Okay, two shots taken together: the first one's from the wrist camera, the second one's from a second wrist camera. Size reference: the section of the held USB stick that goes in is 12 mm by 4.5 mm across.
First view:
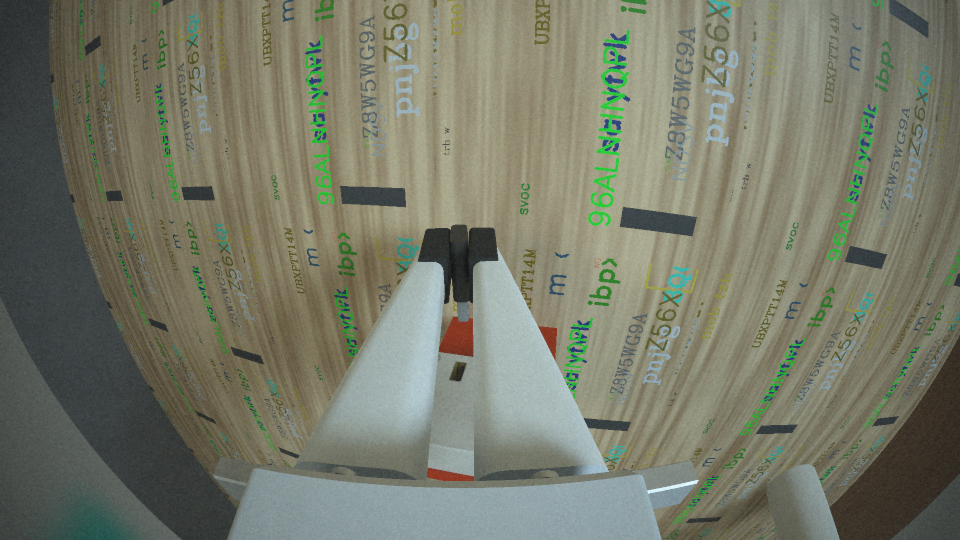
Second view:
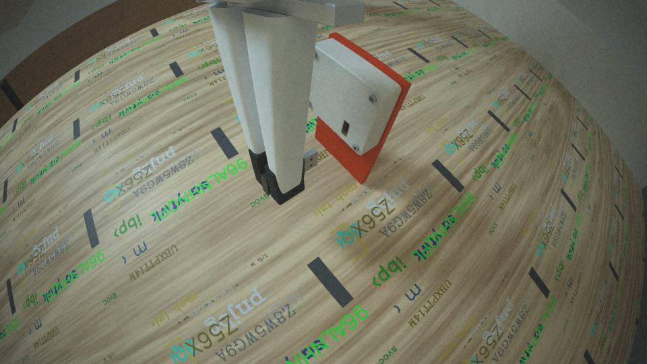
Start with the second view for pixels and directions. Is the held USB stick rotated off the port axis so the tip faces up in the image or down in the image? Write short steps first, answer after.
Tip at x=315, y=156
30 mm back along its center line: x=278, y=177
If it were straight, that would be at x=278, y=180
The difference has a component of 2.0 px up in the image
At about 1.63 px/mm, that's 2.0 / 1.63 = 1.2 mm
Its rear end leans asin(1.2 / 30) = 2° that way, so its tip points down in the image
Final answer: Down

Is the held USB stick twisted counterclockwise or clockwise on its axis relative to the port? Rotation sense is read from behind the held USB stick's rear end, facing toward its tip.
Counterclockwise

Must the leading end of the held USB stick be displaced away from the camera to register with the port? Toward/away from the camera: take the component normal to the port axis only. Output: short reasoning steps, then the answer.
The second view: tip at x=315, y=156, port at x=345, y=128
The first view: tip at x=463, y=312, port at x=458, y=371
Let g be the gap along the axis, d the offset away from the second view's camera, and s the offset downward in the second view
s ≈ 6.0 mm
In the second view it looks 26.1 mm out along the axis: 0.83 g + 0.55 d - 0.01 s = 26.1
In the first view it looks 3.4 mm across the axis (right is positive): 0.68 d - 0.73 s = 3.4
Solving: g = 23.9 mm, d = 11.4 mm
Final answer: No

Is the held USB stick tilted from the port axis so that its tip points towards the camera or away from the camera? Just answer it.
Away
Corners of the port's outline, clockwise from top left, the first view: x=456, y=361, x=466, y=363, x=460, y=381, x=449, y=379
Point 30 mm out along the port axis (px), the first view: x=456, y=317
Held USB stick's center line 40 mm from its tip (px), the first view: x=458, y=233
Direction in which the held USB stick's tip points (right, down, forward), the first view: [0.03, 0.82, 0.57]
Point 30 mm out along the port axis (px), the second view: x=309, y=149
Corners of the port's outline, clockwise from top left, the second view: x=344, y=119, x=349, y=124, x=346, y=136, x=341, y=132
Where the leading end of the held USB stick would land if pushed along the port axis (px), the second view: x=342, y=140
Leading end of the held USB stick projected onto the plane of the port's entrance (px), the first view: x=464, y=353
